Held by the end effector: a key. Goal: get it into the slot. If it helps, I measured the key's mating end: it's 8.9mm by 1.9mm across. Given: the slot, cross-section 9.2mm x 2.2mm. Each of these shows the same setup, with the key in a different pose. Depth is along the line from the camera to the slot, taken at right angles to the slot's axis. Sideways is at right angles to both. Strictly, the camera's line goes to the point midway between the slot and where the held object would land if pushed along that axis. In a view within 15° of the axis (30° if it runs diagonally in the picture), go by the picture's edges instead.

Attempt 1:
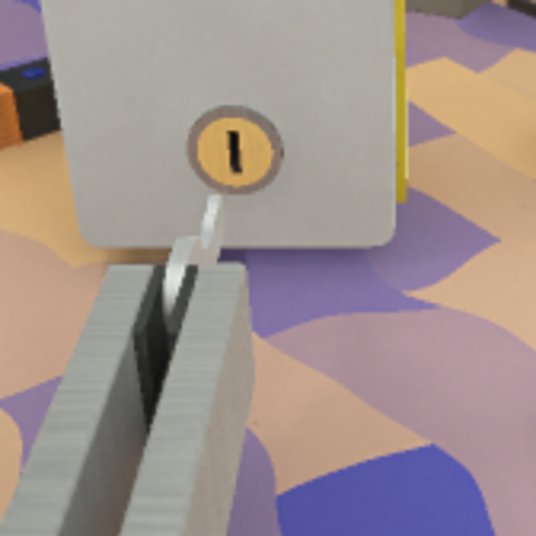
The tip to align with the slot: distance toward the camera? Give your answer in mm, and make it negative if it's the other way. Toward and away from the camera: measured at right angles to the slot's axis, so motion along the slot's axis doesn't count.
0.0
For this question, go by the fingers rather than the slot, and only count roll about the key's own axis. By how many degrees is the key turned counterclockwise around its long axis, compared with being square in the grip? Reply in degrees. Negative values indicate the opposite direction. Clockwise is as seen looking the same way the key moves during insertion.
0
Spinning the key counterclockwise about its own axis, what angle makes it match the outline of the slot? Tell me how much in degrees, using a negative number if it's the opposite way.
0
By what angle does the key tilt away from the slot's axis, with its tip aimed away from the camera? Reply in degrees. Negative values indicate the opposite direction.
0
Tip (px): [219, 205]
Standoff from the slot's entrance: 23.3 mm

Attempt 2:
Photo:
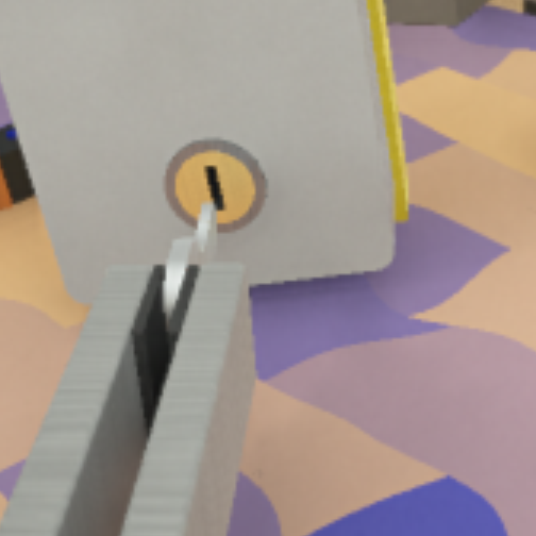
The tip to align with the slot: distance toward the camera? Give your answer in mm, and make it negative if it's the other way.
1.5
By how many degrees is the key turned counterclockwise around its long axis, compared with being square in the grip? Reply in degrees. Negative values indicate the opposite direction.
0
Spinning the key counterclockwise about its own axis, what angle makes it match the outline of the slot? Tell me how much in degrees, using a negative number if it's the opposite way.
7
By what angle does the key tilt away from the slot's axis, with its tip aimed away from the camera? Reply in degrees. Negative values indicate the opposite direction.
2
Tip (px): [211, 214]
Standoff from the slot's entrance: 7.7 mm

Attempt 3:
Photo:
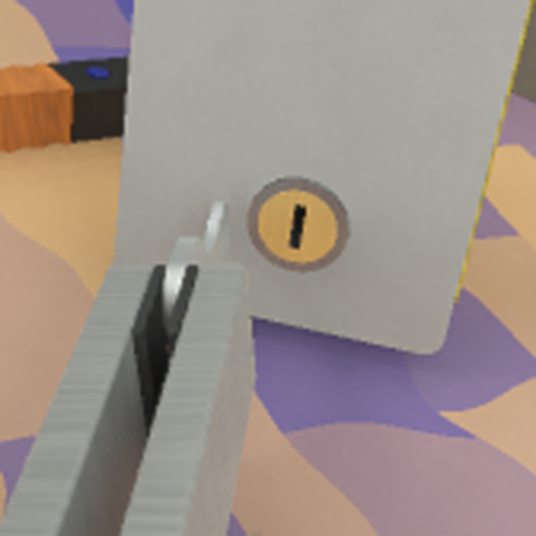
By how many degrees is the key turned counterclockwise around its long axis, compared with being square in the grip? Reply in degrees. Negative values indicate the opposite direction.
0
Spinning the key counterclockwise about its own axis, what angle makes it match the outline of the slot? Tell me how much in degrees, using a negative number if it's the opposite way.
-12
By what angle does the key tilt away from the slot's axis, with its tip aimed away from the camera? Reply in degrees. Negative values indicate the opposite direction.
3
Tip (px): [224, 211]
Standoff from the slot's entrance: 1.4 mm

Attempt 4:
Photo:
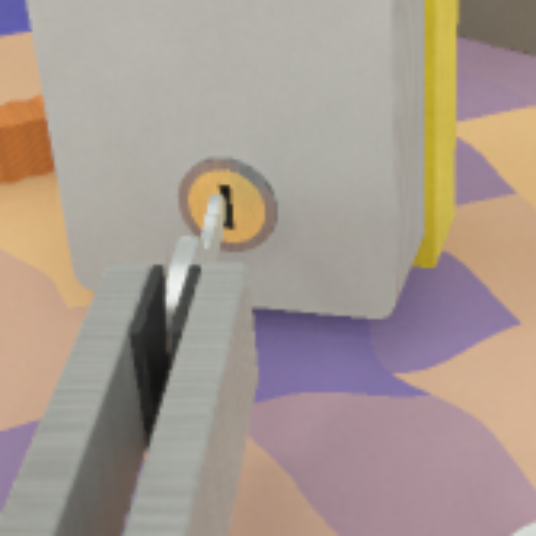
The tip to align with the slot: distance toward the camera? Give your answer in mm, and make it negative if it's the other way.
-1.7
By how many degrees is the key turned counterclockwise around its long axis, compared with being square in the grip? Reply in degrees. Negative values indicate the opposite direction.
-3
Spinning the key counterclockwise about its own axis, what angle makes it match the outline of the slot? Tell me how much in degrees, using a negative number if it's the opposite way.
3
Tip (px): [219, 205]
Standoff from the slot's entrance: 3.6 mm

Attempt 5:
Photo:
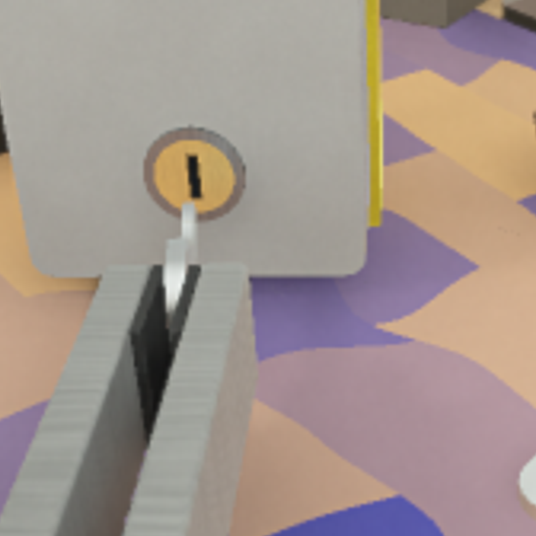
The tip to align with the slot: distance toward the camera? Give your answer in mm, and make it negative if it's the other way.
3.5
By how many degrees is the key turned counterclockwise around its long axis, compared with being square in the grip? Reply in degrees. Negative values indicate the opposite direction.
0
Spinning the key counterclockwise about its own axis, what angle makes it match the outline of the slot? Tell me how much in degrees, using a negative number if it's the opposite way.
0
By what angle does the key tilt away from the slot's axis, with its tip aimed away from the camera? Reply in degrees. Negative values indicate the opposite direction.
5
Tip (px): [190, 213]
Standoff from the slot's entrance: 7.6 mm

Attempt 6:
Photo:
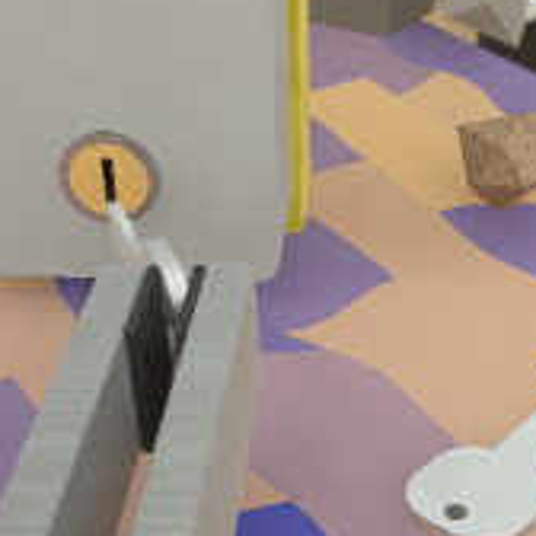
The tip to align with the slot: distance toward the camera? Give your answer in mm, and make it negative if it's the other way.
-1.9
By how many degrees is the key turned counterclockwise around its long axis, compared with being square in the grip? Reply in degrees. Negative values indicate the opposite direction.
0
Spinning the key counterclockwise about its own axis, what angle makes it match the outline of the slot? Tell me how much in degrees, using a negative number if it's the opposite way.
-2
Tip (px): [112, 214]
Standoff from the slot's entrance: 14.3 mm

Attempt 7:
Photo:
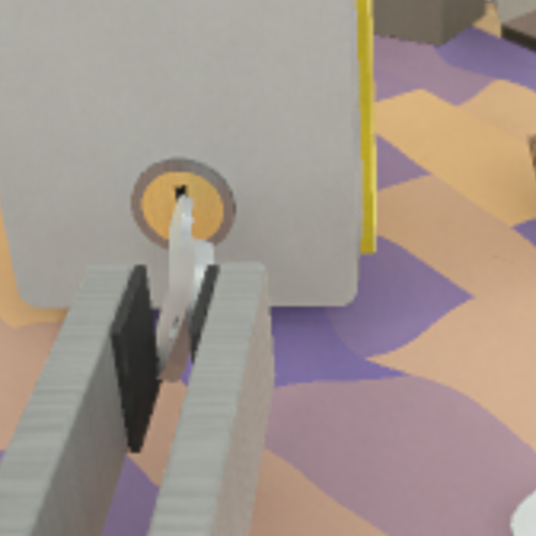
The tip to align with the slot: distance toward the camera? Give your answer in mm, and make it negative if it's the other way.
-1.3
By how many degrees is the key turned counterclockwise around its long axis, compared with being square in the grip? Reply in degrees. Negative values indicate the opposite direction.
-24
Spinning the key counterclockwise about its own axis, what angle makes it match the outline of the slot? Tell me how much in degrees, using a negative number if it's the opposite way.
24
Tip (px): [181, 206]
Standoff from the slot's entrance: 1.8 mm

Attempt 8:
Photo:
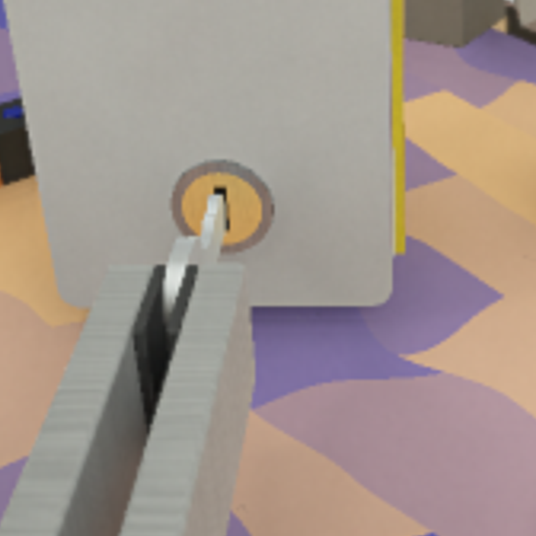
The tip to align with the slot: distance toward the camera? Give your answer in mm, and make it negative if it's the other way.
-2.9
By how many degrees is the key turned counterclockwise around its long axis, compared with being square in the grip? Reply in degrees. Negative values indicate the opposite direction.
0
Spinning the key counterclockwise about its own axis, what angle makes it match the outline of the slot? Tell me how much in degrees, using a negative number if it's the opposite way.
0
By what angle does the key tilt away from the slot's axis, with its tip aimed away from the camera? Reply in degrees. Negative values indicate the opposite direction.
0
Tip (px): [219, 205]
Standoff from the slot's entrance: 4.3 mm
